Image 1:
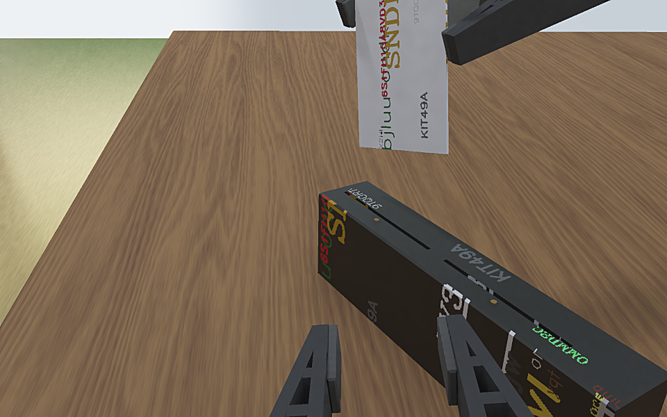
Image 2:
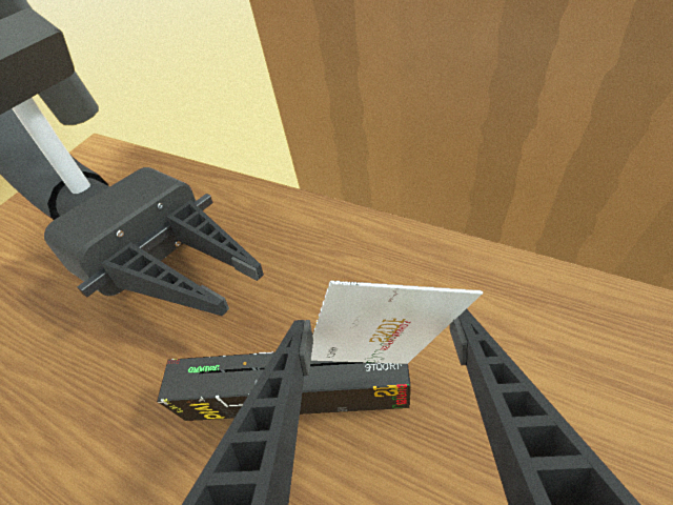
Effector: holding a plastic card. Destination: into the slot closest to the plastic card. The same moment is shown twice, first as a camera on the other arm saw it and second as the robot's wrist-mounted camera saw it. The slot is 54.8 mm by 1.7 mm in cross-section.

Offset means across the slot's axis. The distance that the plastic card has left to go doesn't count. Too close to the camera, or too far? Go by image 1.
Too far.
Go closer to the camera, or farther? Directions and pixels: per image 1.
Closer.
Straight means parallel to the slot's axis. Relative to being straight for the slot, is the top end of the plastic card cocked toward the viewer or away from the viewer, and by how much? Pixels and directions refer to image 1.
Away from the viewer, 17°
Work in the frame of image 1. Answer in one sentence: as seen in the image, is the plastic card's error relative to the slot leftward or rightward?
Its error is rightward.
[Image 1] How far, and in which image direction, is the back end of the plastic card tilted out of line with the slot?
5° to the left
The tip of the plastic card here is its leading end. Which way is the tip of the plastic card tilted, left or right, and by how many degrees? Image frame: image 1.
Right, 5 degrees
